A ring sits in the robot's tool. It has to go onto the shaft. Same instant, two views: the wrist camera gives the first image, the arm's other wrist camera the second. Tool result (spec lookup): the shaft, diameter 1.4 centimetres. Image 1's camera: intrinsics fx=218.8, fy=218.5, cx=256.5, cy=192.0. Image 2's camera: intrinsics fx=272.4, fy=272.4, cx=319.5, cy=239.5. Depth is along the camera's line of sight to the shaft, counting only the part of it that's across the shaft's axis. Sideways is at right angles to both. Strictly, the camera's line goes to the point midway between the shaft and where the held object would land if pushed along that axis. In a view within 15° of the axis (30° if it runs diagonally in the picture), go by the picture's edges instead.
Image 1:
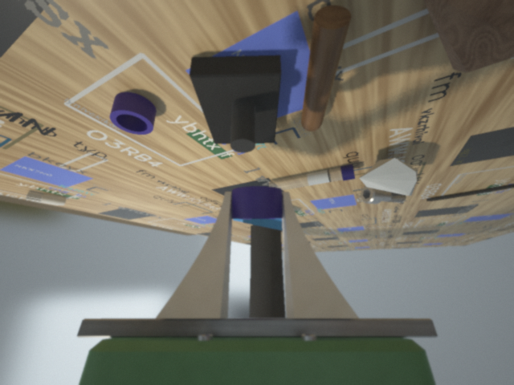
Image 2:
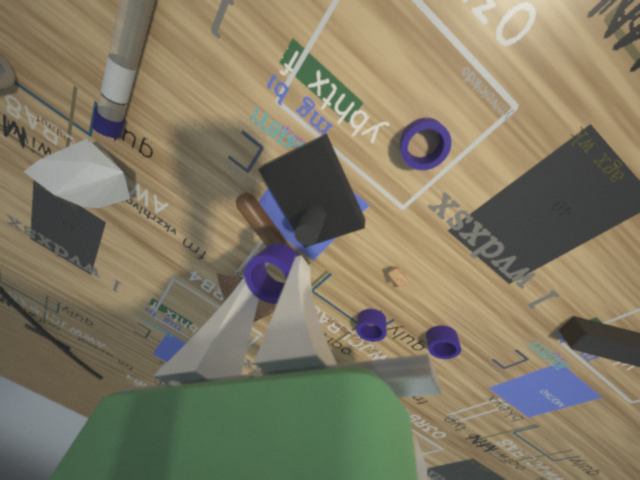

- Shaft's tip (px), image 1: [242, 146]
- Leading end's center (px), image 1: [256, 190]
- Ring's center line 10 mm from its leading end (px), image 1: [257, 209]
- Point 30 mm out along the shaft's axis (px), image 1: [241, 197]
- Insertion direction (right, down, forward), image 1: [-0.01, -0.94, 0.34]
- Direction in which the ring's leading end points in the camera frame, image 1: [-0.01, -0.99, 0.14]
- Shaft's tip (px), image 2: [305, 235]
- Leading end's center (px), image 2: [281, 266]
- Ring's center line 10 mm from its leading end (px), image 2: [272, 275]
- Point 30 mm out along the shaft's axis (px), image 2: [291, 267]
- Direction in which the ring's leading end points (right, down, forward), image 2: [0.28, -0.35, 0.89]
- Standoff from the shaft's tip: 26.3 mm
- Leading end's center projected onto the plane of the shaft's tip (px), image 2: [294, 239]
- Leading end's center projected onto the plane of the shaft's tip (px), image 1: [256, 145]

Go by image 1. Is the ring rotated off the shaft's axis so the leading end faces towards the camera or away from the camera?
Towards

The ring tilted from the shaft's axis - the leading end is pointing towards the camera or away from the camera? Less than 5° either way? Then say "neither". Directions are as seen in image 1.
Towards

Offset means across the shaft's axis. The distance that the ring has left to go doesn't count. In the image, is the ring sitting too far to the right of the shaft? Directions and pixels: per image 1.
Yes

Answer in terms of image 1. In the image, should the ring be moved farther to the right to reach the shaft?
No

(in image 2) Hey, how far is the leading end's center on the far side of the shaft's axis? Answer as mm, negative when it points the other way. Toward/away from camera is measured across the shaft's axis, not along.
6.1

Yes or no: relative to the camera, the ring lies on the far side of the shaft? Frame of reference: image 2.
Yes

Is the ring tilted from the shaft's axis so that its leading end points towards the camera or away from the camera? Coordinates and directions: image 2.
Away

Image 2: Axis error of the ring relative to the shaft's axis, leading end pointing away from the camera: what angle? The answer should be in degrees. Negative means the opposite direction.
8

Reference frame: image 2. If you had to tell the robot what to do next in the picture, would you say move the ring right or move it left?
I'd say move it right.

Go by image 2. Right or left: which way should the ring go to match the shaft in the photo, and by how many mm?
Right, 4.8 mm

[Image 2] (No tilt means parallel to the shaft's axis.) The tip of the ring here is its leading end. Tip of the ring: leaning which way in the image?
Right
